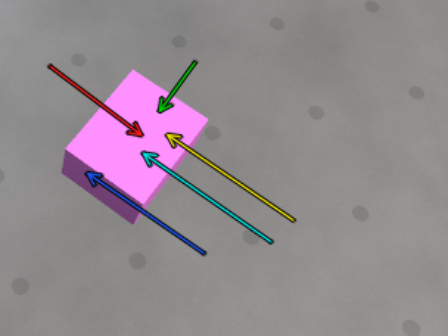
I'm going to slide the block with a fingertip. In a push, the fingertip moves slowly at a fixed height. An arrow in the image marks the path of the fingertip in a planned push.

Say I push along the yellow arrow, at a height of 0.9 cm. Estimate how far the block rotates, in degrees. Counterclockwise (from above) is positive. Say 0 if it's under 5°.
19

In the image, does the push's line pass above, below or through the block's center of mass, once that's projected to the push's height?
Above it

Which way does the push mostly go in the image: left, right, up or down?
left

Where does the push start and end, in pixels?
From (293, 220) to (167, 134)
